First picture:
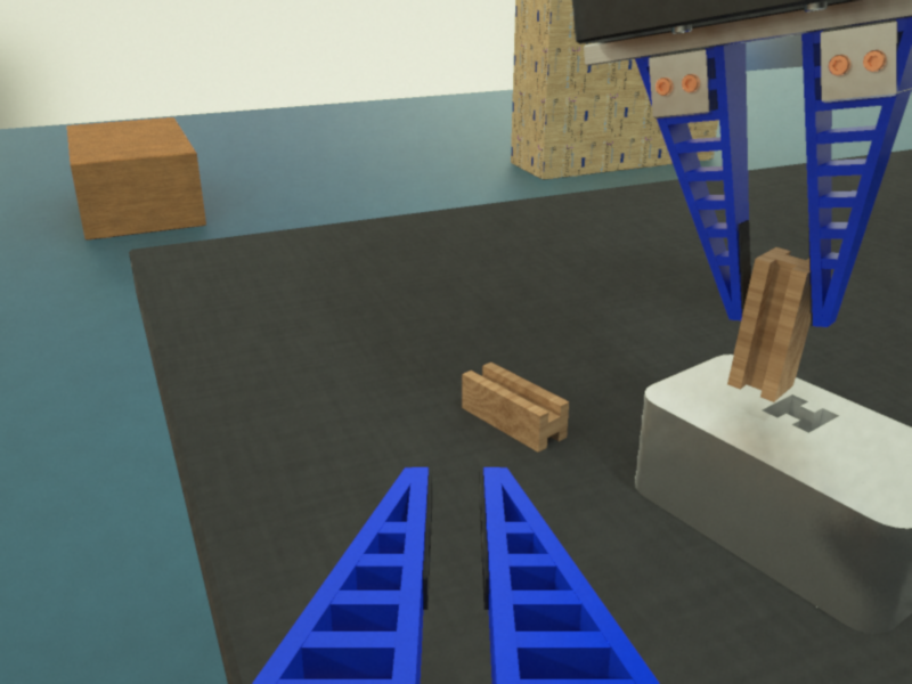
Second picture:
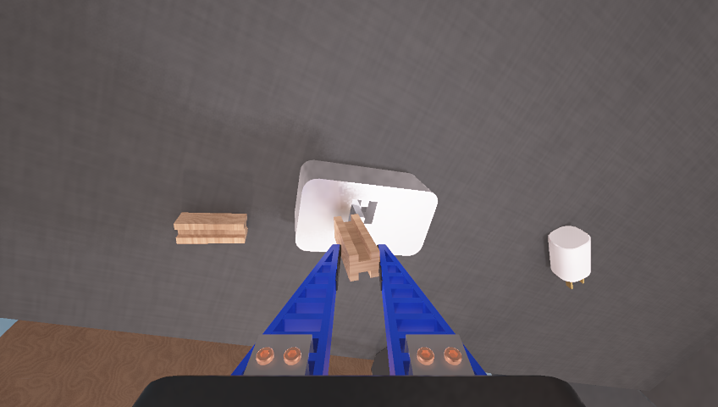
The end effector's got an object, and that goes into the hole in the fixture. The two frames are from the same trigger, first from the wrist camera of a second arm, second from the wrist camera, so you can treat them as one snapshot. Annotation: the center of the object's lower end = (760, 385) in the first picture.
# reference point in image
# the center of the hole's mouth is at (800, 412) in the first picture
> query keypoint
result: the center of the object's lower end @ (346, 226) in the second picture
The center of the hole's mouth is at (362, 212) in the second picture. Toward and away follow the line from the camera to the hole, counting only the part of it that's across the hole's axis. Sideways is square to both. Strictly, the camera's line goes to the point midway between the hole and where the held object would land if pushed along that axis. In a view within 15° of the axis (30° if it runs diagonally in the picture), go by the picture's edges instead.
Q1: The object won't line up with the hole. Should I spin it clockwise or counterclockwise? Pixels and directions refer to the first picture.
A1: Spin it 12.0° clockwise.

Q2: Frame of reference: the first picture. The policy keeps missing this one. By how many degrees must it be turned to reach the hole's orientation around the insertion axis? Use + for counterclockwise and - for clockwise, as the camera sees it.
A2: -12.0°

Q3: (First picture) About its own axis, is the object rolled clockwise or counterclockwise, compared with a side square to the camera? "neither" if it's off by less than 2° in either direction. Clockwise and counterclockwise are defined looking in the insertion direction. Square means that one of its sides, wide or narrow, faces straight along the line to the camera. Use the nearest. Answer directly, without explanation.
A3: clockwise

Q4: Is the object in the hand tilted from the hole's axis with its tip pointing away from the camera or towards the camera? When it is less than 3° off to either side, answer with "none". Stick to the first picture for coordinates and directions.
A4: none

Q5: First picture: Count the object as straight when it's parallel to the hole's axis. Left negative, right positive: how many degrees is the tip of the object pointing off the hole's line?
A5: -3.1°

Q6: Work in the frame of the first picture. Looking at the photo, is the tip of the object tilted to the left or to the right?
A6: To the left.

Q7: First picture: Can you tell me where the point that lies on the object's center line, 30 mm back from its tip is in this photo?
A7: (783, 292)

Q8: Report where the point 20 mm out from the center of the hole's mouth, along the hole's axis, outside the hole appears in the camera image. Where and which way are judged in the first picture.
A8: (812, 353)

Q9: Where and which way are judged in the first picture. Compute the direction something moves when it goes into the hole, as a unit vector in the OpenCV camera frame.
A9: [0.00, 0.90, 0.44]

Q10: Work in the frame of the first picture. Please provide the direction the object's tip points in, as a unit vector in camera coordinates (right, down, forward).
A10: [-0.06, 0.90, 0.44]

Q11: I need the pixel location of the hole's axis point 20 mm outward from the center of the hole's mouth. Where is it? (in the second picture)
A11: (370, 229)

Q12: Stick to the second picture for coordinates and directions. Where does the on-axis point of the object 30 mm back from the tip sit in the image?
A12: (359, 254)

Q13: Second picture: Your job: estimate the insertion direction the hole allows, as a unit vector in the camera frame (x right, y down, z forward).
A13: [-0.22, -0.44, 0.87]

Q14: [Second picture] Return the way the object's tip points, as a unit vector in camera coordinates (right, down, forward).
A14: [-0.26, -0.40, 0.88]

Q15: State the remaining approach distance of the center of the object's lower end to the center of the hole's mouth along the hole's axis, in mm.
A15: 7.1 mm

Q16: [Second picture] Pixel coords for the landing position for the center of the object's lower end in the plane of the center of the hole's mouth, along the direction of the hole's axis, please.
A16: (344, 220)

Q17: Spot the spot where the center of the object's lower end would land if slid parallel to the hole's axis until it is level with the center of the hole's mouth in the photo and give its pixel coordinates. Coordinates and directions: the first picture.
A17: (756, 405)
